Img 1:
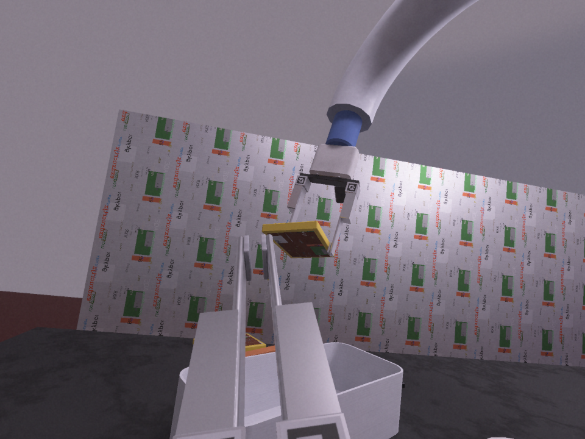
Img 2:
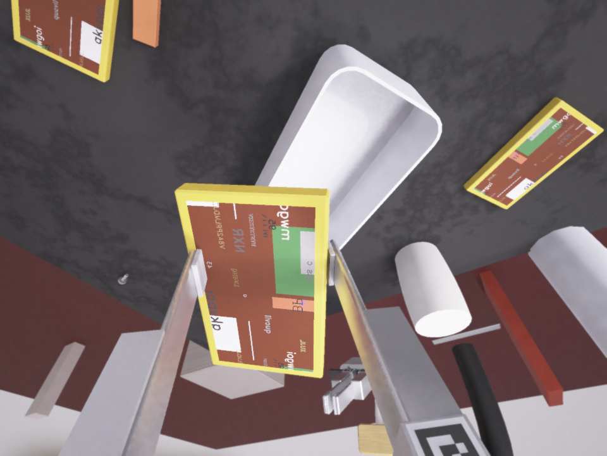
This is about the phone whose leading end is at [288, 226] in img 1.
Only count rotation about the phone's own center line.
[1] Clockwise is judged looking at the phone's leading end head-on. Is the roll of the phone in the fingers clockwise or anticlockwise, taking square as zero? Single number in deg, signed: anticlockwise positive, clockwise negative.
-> 15
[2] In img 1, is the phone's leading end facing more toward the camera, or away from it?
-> toward
